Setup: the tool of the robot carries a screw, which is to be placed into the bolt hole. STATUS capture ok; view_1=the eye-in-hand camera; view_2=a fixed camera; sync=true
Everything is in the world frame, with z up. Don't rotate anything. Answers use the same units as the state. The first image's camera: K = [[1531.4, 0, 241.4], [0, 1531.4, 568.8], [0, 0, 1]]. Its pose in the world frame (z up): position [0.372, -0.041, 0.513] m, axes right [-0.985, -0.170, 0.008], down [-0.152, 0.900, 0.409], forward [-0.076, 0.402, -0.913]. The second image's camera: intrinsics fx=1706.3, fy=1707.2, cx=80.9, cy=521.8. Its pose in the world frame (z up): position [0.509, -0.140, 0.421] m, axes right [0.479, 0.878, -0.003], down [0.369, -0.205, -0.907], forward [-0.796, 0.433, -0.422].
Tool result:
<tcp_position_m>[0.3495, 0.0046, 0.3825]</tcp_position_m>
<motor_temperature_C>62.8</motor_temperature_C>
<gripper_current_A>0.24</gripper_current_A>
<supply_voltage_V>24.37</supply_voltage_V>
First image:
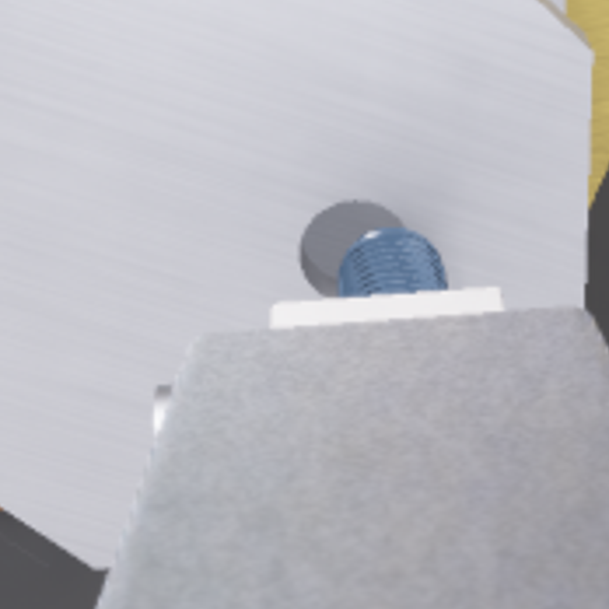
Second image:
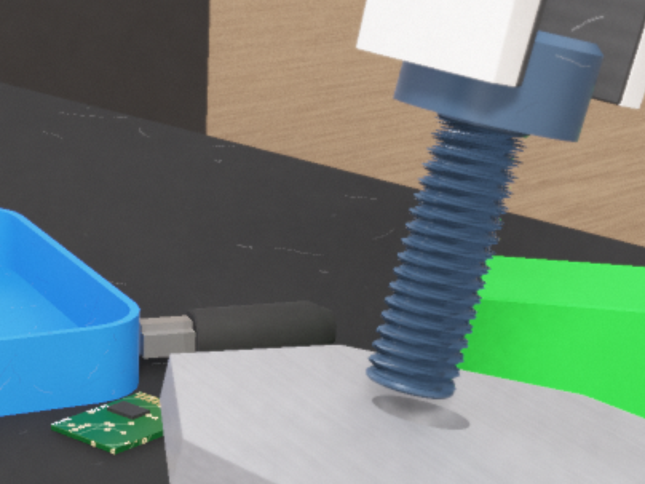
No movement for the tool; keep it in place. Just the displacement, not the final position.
[0.0000, 0.0000, 0.0000]
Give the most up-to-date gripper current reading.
0.24 A
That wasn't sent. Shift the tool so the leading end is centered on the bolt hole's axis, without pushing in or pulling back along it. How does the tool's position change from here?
[0.0042, -0.0007, 0.0000]
